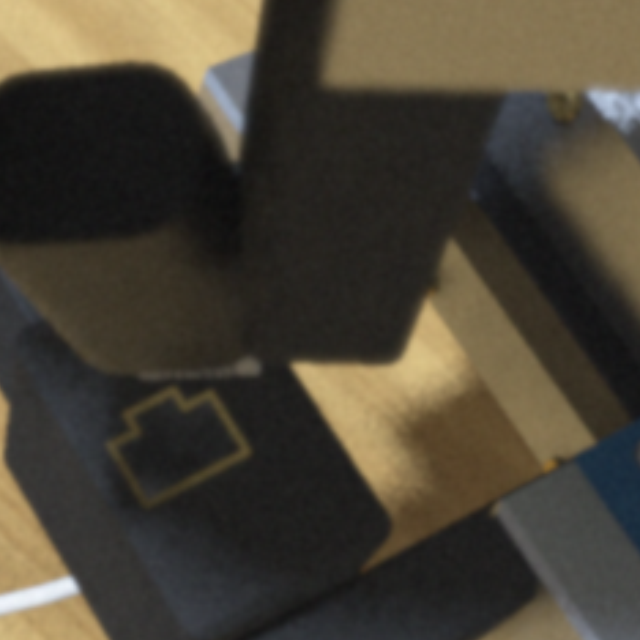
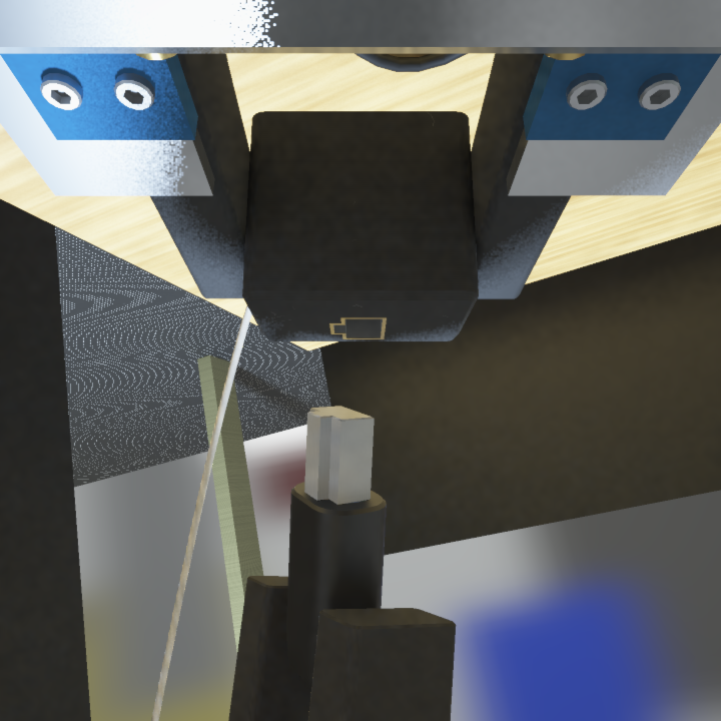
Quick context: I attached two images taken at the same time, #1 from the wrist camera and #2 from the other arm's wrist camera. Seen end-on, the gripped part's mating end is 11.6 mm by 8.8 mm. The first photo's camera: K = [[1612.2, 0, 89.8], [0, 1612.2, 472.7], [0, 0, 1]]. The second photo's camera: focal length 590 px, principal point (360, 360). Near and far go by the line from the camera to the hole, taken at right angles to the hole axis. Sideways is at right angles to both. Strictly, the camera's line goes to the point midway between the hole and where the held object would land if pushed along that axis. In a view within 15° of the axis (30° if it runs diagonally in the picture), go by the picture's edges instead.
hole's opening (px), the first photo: (179, 448)
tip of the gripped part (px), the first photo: (200, 344)
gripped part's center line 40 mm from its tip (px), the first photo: (105, 195)
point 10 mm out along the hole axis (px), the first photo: (193, 413)
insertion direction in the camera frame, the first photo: [-0.09, 0.34, 0.94]
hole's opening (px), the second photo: (363, 328)
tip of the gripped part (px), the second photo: (341, 412)
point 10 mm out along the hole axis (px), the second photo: (363, 380)
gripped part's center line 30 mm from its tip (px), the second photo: (334, 572)
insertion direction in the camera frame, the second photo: [0.00, -0.97, 0.26]
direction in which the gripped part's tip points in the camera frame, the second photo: [0.05, -0.99, -0.10]
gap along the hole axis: 16 mm
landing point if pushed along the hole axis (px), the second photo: (342, 325)
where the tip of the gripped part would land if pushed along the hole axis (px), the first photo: (177, 408)
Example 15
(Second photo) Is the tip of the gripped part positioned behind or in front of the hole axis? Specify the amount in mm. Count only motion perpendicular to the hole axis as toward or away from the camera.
in front, 2 mm
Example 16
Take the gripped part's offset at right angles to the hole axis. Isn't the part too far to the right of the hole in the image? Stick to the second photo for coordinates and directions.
No
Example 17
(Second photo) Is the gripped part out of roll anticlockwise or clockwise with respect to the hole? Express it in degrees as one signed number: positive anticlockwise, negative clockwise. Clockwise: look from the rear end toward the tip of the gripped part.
-32.0
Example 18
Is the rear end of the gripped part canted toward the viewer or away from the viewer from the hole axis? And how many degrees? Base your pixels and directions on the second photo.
away, 20.7°
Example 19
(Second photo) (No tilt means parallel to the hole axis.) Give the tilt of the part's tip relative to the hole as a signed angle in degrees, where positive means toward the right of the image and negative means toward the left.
+2.3°
